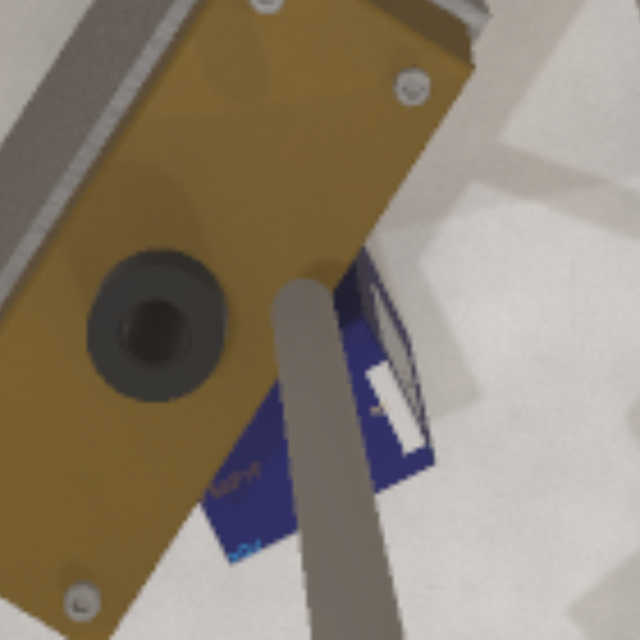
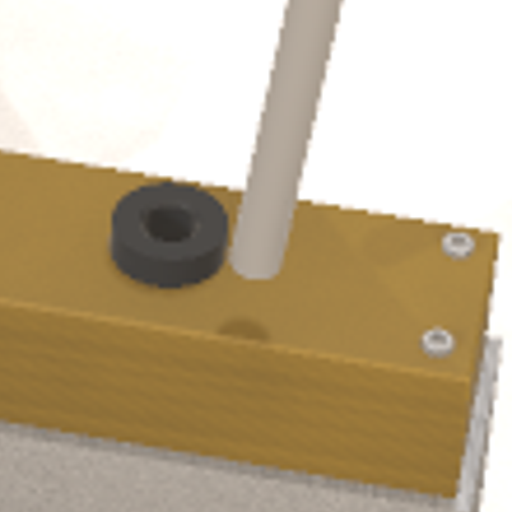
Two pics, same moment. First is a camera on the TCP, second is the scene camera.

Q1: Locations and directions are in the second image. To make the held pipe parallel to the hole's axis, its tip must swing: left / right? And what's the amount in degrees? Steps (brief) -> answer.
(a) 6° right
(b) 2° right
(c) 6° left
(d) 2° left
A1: Tip at (255, 260)
30 mm back along its center line: (292, 98)
If it were straight, that would be at (271, 86)
The difference has a component of 22.0 px right
At about 7.6 px/mm, that's 22.0 / 7.6 = 2.9 mm
Its back end leans asin(2.9 / 30) = 6° that way, so its tip points left
Final answer: a
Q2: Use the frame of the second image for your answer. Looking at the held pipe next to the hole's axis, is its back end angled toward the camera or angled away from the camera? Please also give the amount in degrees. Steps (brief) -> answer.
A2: If it were straight, the held pipe would be seen about 49° from end-on
It's seen about 46° from end-on
Its back end leans 49 - 46 = 3° toward the camera, so its tip points away from the camera
Final answer: Toward, 3°
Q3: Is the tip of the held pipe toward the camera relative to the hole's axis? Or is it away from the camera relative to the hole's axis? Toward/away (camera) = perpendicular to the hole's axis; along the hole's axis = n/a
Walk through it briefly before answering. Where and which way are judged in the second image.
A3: The second image: tip at (255, 260), hole at (170, 220)
The first image: tip at (302, 310), hole at (155, 334)
Let g be the gap along the axis, d the offset away from the second image's camera, and s the offset to the right in the second image
s ≈ 12.1 mm
In the second image it looks -4.6 mm out along the axis: 0.76 g + 0.65 d - 0.01 s = -4.6
In the first image it looks 15.7 mm across the axis (right is positive): -0.98 d + 0.17 s = 15.7
Solving: g = 6.0 mm, d = -13.9 mm
Final answer: Toward
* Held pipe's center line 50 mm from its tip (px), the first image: (334, 498)
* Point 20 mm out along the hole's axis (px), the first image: (134, 411)
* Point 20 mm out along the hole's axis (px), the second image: (179, 108)
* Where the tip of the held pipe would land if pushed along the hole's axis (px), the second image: (252, 293)
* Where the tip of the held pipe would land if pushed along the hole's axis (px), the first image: (304, 289)
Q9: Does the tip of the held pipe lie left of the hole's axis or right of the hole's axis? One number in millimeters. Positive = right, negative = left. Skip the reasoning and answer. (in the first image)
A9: 16.4
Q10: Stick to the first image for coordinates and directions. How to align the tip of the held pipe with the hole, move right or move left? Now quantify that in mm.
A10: Left, 16.4 mm
